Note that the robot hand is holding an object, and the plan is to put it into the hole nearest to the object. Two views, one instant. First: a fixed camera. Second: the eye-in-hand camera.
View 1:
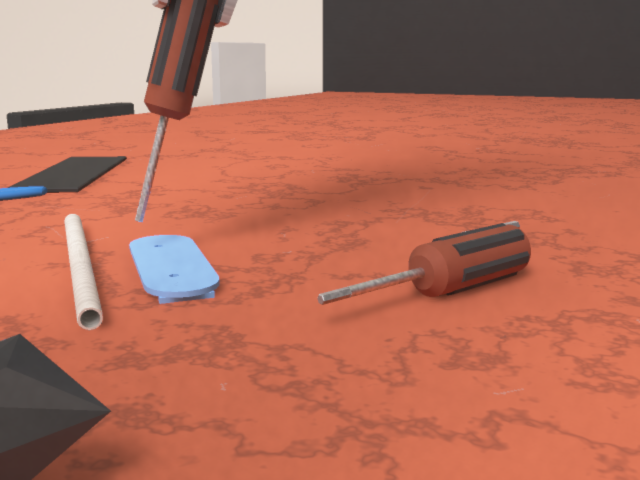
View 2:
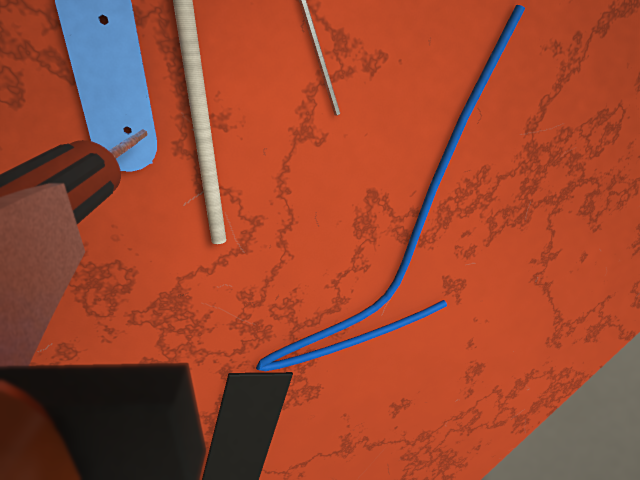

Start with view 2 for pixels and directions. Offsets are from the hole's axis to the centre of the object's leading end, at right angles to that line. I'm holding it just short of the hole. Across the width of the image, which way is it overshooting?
To the right.
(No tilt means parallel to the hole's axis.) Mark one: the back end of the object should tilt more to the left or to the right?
right
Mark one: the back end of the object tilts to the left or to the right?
left
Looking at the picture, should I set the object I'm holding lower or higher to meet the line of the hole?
lower
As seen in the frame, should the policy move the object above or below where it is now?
Below
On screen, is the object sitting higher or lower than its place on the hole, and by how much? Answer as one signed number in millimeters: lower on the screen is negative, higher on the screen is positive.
+0.7 mm
